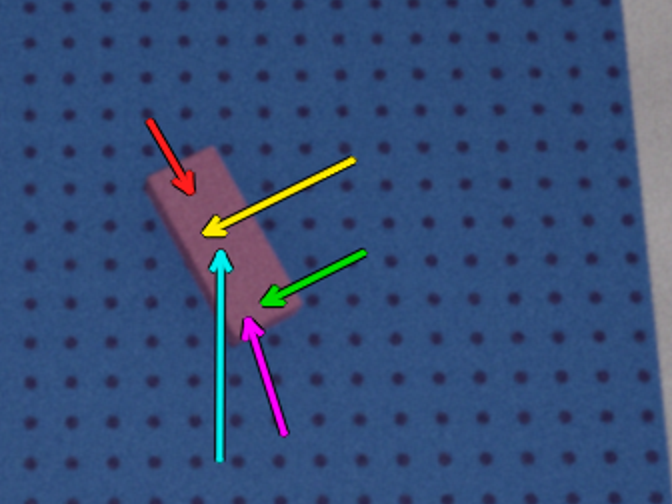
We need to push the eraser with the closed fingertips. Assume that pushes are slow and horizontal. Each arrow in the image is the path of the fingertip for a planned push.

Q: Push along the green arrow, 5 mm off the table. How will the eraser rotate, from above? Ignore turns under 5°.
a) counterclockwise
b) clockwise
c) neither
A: b
